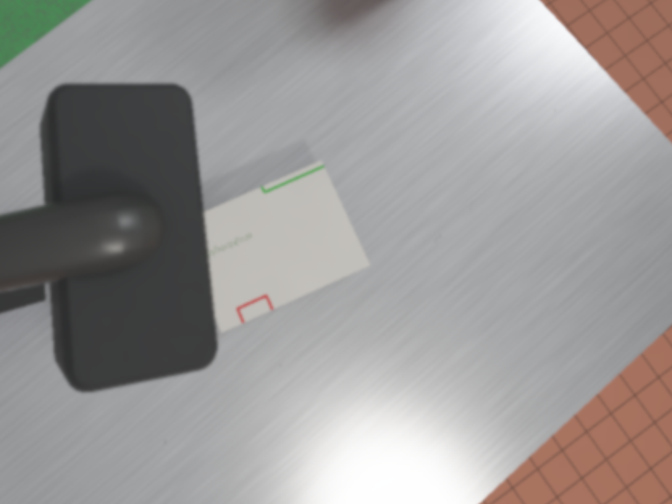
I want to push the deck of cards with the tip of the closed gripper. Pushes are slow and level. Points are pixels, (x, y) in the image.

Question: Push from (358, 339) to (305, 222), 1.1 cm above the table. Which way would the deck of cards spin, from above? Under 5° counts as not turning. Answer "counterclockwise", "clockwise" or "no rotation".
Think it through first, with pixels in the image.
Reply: In the image, it goes mostly up.
The center of mass is at (271, 244).
The push's line passes right of the center of mass.
Pushing up, right of the center of mass, turns it counterclockwise.
Answer: counterclockwise
